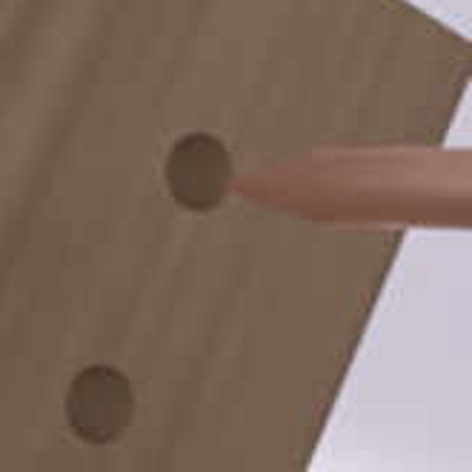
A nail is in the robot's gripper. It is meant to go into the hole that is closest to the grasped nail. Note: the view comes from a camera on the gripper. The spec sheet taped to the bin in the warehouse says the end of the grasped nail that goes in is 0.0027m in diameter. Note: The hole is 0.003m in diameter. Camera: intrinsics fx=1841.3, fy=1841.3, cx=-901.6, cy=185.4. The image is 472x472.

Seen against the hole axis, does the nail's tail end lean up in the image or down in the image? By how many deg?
Down, 1 degree
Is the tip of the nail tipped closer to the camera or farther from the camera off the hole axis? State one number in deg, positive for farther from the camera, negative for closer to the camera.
0
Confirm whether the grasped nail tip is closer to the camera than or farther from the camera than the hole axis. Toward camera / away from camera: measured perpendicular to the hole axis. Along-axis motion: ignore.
Closer
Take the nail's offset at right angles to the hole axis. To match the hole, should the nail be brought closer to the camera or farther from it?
Farther
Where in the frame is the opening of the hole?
(199, 172)
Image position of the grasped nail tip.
(230, 186)
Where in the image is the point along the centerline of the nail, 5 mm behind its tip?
(349, 187)
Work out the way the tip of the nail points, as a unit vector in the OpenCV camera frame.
[-0.21, -0.01, 0.98]
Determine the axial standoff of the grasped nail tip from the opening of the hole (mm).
3 mm
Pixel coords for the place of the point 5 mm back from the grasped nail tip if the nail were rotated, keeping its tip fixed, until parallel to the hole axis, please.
(349, 186)
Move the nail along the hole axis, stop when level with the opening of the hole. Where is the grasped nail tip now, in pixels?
(173, 186)
